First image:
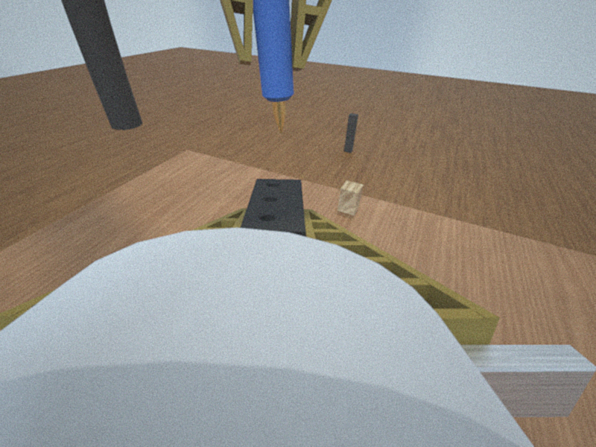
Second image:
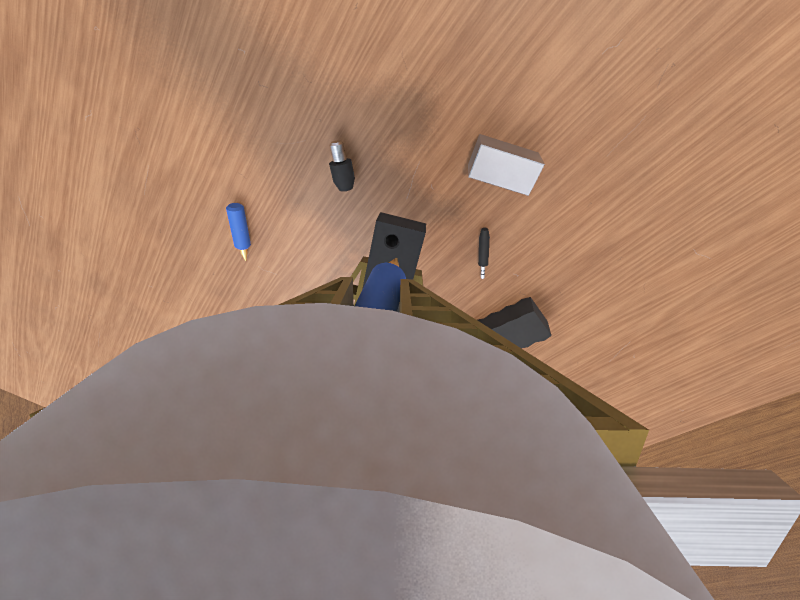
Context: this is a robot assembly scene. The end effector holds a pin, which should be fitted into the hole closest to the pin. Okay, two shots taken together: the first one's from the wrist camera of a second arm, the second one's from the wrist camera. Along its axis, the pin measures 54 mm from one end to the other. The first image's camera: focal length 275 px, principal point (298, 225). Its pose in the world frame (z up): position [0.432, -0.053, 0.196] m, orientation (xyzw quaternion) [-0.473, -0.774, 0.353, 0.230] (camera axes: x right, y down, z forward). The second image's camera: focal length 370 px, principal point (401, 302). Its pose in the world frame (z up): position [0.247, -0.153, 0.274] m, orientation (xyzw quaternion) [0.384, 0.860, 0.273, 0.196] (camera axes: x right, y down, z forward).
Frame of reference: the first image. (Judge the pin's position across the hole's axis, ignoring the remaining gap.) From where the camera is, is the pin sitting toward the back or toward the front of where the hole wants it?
back
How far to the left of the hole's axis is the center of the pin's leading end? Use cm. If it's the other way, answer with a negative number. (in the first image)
-0.4
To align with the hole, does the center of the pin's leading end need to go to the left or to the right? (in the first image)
Left
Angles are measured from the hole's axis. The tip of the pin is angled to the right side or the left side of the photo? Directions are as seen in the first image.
It is angled to the right side.
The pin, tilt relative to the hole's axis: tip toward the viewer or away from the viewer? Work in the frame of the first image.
Away
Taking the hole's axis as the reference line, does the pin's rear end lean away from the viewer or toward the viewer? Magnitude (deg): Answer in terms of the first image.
7 deg toward
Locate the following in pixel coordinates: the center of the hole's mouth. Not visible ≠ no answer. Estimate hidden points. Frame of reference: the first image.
(273, 184)
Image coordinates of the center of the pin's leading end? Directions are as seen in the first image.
(281, 132)
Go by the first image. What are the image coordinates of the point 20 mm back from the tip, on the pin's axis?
(277, 85)
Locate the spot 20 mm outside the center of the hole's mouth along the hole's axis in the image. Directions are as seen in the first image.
(272, 144)
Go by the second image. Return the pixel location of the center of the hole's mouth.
(391, 241)
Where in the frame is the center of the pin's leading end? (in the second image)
(396, 258)
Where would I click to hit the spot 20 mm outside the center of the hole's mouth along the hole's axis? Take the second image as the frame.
(387, 256)
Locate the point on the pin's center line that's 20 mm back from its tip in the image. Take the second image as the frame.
(386, 283)
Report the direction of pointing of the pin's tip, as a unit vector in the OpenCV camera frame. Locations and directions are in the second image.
[0.18, -0.56, 0.81]
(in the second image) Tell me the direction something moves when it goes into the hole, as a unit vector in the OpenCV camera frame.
[0.08, -0.46, 0.88]
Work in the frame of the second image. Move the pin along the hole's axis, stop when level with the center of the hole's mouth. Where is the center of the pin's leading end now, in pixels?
(401, 239)
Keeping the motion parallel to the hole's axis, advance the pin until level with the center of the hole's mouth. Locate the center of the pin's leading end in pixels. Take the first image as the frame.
(281, 183)
